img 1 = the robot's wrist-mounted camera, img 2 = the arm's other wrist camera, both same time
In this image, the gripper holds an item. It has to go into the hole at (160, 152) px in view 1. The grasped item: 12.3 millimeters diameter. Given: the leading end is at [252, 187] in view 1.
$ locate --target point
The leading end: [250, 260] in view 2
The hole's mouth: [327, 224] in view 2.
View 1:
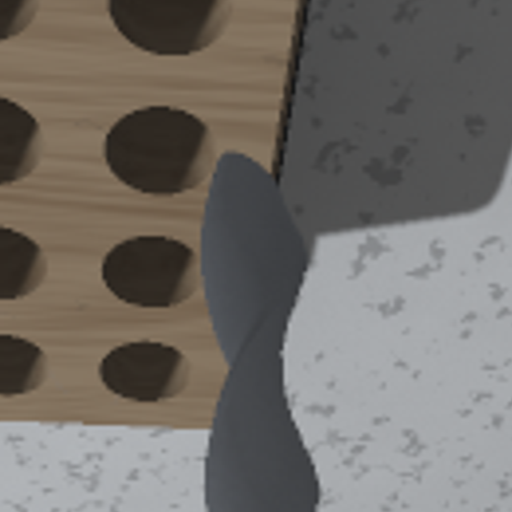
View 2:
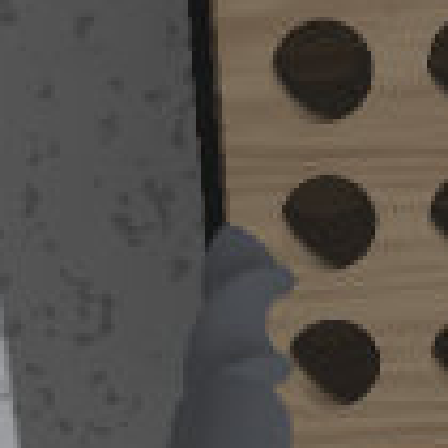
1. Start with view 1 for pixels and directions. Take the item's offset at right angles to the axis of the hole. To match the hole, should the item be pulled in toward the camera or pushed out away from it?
Pushed out

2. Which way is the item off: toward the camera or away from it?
Toward the camera, 1.5 mm.
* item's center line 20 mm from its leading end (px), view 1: [256, 327]
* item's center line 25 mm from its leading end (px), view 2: [243, 324]
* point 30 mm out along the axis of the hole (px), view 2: [329, 295]
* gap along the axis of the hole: 6.9 mm
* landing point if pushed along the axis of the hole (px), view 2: [252, 245]
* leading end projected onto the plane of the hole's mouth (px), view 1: [250, 141]

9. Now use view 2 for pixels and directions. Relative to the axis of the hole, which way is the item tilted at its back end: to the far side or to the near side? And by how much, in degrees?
0 deg
